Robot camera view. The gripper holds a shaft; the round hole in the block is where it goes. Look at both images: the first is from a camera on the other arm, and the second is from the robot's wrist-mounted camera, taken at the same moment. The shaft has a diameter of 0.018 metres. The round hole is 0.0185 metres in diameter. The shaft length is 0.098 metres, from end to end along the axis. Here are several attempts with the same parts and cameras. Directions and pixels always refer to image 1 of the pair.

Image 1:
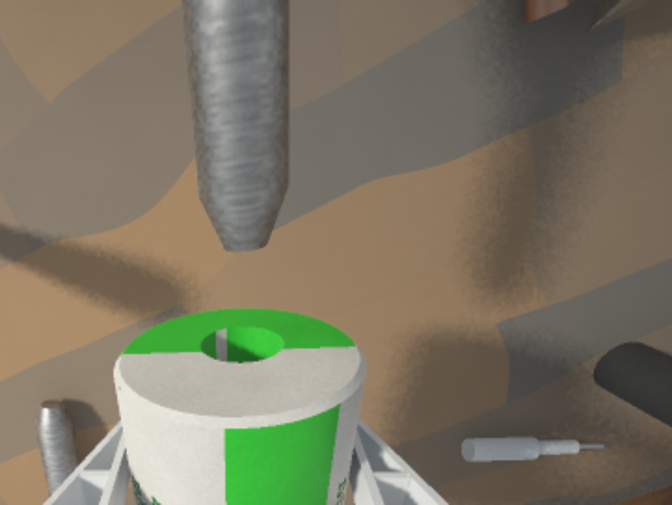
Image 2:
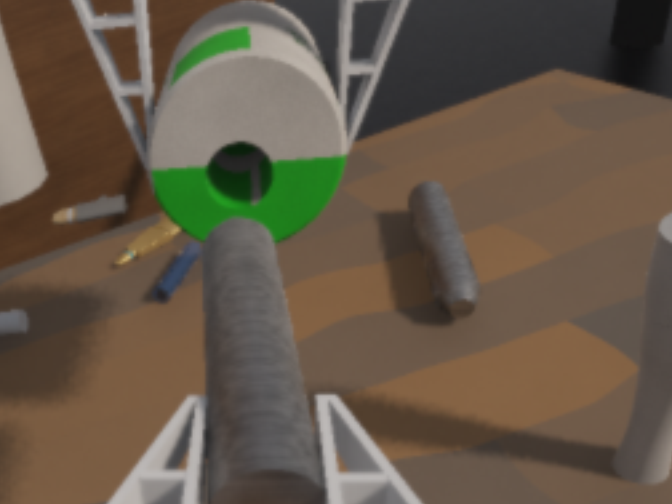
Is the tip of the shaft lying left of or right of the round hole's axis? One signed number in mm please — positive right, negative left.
1
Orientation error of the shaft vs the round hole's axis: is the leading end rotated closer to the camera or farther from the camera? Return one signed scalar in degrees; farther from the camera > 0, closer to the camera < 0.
-1

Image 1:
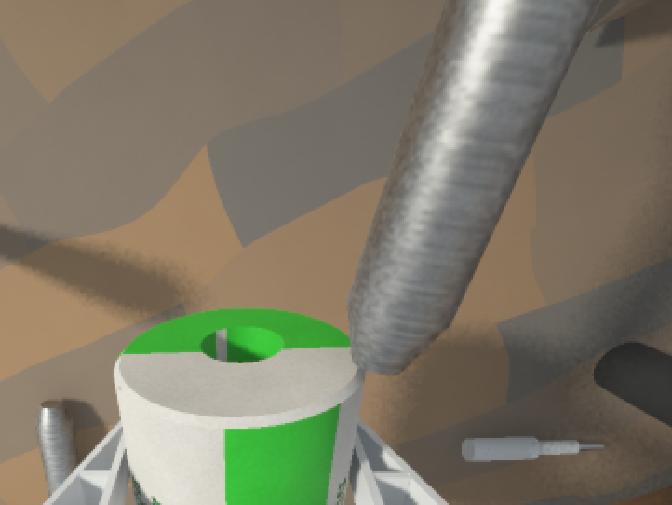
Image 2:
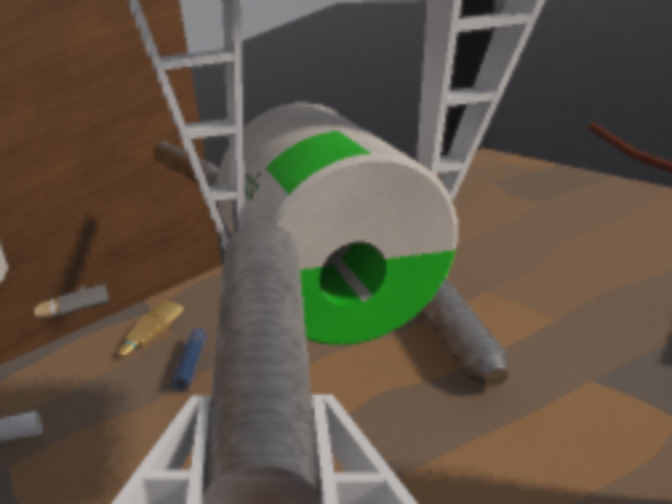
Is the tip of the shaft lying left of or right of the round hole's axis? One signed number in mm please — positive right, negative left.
27
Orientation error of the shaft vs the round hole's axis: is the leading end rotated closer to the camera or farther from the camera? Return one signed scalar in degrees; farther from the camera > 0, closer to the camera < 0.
-6

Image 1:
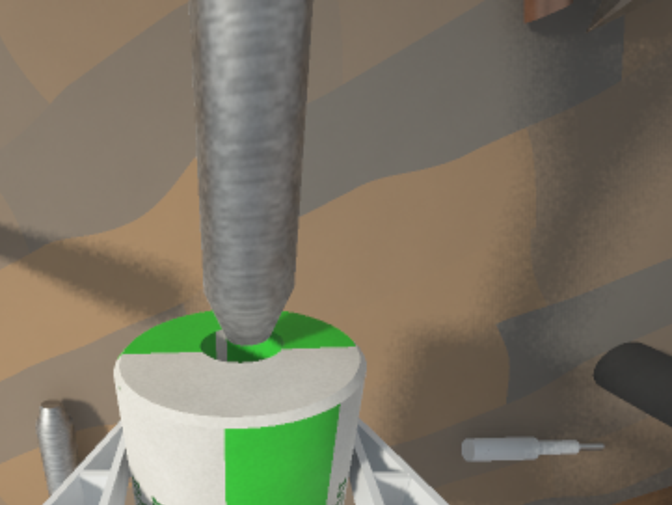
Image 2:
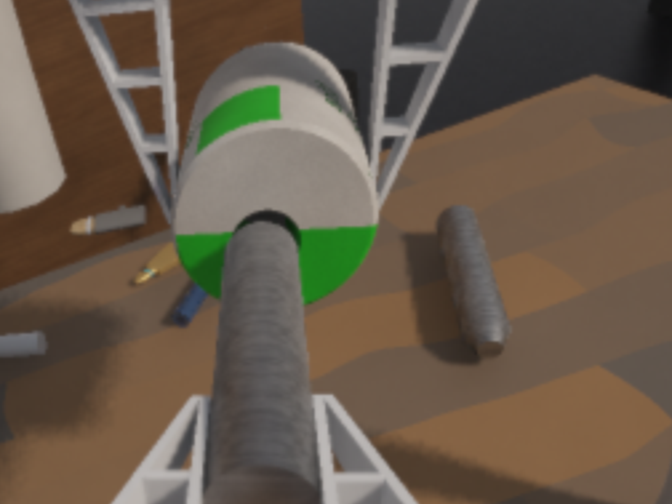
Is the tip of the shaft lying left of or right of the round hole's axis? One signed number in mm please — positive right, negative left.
1
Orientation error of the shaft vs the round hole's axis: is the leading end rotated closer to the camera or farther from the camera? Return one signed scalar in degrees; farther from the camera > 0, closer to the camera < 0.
3

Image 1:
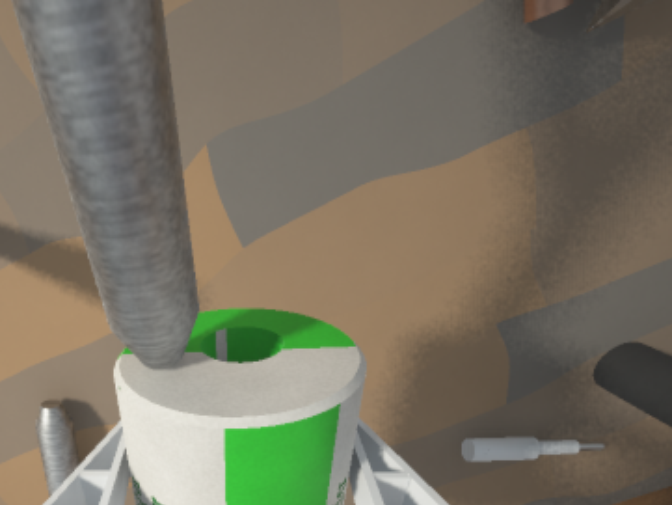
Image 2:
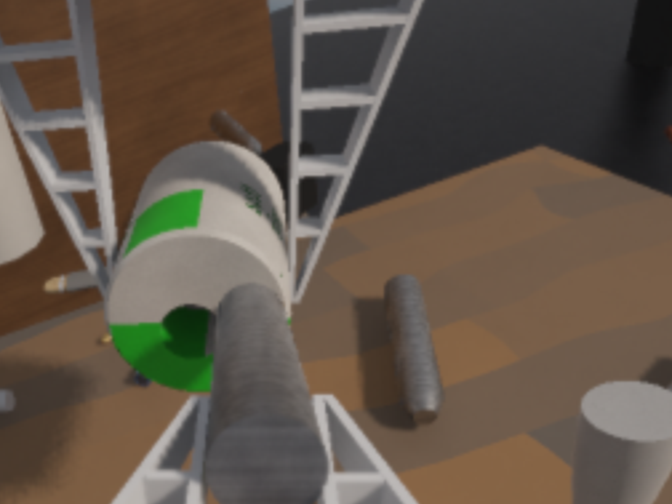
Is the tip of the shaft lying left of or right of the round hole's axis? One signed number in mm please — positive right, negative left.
-17
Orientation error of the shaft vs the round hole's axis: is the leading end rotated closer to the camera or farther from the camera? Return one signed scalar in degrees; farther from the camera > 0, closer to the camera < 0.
15

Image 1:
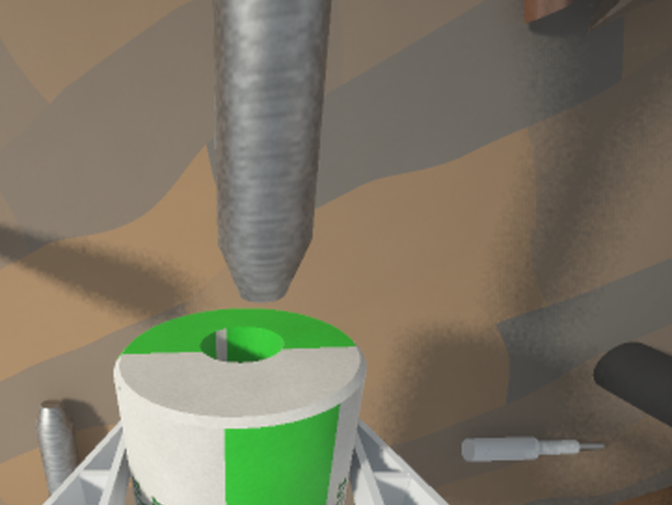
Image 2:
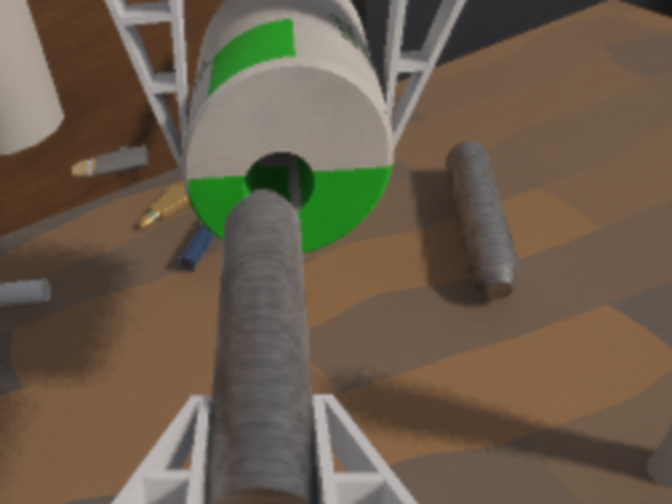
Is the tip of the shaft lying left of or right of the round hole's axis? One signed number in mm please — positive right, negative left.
4
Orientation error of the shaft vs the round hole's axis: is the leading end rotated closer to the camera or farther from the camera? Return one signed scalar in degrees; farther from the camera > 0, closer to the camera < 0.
0

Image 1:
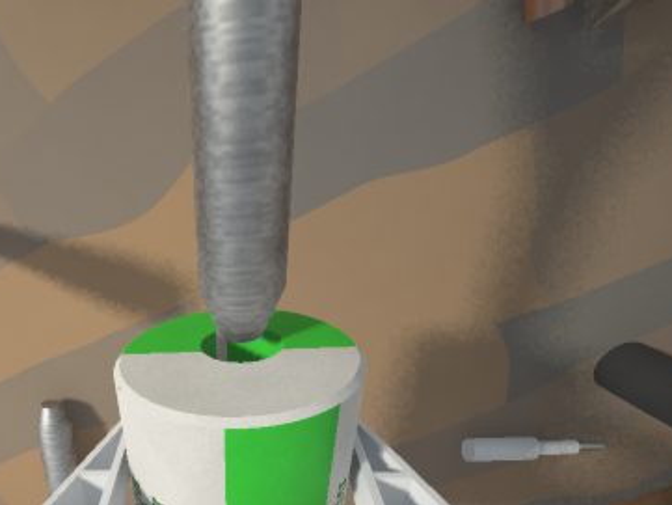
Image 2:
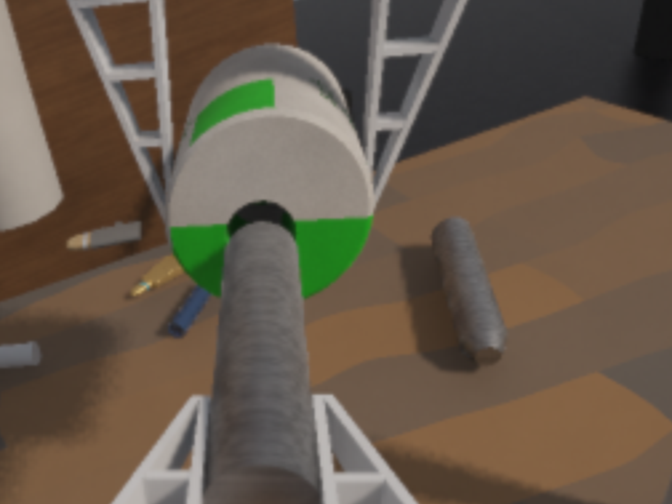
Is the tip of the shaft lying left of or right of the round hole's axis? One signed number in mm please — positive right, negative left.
0
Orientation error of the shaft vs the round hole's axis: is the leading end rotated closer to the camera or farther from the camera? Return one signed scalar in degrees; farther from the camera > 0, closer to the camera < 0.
0
